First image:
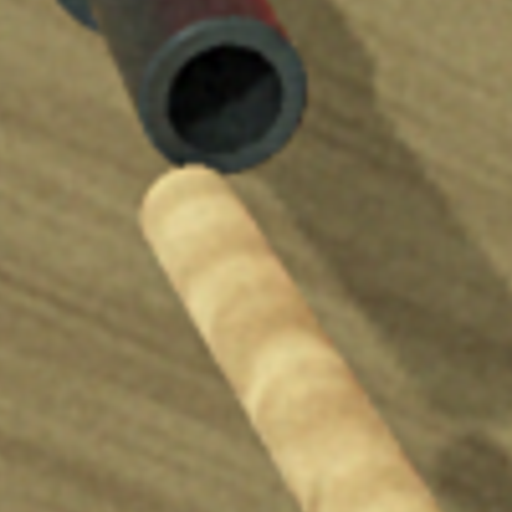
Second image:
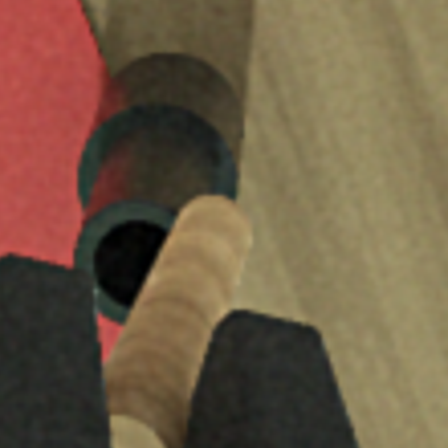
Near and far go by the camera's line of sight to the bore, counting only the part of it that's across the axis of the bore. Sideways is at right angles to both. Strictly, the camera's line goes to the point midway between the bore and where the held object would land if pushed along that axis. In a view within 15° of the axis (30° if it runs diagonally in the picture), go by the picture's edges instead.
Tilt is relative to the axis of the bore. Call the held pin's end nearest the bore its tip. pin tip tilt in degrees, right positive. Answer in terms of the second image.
3

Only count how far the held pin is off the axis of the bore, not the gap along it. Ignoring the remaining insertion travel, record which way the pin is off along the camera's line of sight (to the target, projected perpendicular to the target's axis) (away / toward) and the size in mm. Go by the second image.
Toward, 4.4 mm

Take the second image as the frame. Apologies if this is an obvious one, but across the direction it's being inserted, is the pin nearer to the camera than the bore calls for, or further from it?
nearer

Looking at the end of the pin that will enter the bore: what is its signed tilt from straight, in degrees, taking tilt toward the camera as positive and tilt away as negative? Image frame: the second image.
-3°

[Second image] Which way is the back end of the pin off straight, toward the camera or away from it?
Toward the camera, by 3°.

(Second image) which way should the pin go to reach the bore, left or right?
left
